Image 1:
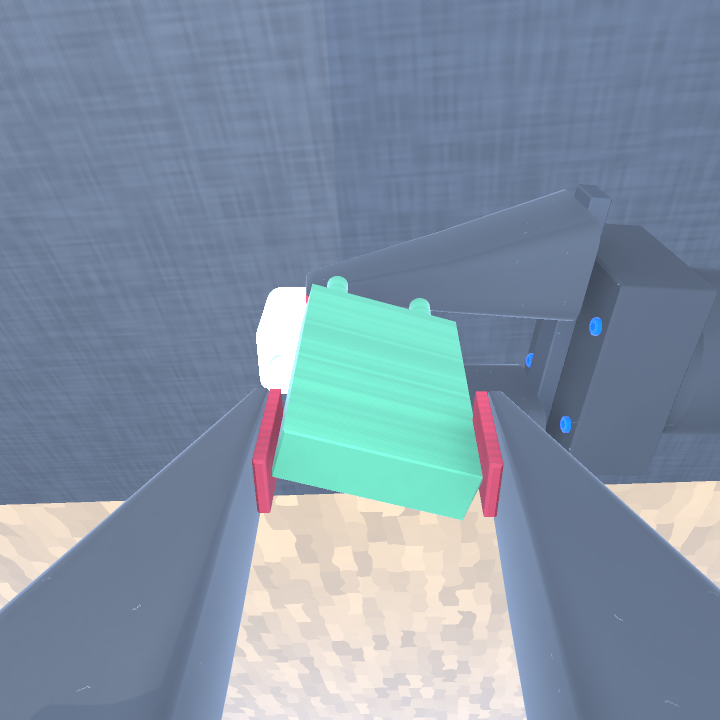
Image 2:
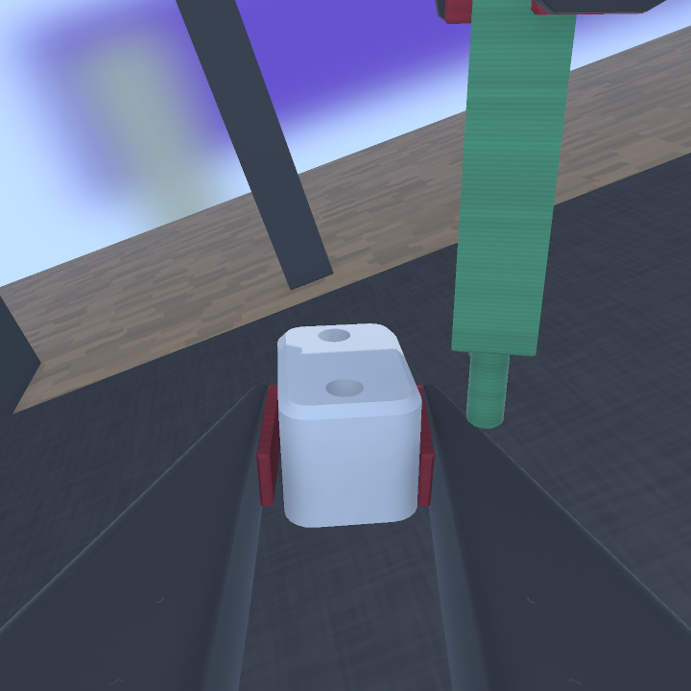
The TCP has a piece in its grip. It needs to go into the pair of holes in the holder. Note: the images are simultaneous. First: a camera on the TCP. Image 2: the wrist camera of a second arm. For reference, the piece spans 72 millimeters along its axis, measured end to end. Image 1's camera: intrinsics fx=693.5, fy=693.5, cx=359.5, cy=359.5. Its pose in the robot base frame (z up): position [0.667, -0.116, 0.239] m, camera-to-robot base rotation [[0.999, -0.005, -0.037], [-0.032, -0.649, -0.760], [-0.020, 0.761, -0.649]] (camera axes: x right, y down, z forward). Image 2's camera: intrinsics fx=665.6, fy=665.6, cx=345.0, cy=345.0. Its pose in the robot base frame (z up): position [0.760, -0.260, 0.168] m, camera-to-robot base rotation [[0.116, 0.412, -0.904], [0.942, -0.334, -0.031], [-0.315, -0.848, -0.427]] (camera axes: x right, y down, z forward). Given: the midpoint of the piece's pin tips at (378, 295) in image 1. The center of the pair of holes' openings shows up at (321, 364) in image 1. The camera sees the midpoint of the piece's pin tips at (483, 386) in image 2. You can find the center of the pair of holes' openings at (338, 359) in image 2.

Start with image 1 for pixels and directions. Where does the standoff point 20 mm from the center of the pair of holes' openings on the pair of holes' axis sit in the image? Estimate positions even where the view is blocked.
(315, 405)
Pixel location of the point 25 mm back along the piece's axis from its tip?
(378, 343)
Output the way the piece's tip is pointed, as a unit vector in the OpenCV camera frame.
[0.03, -0.52, 0.85]
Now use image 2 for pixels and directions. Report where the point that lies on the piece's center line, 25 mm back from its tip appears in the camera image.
(496, 240)
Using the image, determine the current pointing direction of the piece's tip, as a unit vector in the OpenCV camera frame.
[0.01, 0.91, 0.42]
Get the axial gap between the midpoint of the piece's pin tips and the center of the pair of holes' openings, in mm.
1 mm
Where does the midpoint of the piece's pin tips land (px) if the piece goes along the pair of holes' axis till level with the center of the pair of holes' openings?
(483, 394)
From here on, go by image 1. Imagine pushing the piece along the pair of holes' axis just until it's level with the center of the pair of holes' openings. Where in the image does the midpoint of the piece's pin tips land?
(378, 293)
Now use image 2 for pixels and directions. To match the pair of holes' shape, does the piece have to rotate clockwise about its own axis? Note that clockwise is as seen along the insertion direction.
no
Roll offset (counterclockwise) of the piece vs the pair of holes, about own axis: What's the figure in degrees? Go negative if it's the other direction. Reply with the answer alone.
-16
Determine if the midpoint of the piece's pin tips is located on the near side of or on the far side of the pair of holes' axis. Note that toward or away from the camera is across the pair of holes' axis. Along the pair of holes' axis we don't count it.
near side
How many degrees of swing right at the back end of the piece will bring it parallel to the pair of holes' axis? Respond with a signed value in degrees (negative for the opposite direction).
0
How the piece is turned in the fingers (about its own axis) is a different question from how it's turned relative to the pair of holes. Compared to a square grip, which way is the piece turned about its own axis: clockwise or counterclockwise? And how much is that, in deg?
clockwise, 16°
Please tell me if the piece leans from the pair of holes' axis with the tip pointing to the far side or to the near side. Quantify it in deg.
0°
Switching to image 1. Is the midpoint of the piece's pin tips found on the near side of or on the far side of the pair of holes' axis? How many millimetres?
near side, 24 mm
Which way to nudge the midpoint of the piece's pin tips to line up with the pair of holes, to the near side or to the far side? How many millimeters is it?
far side, 24 mm
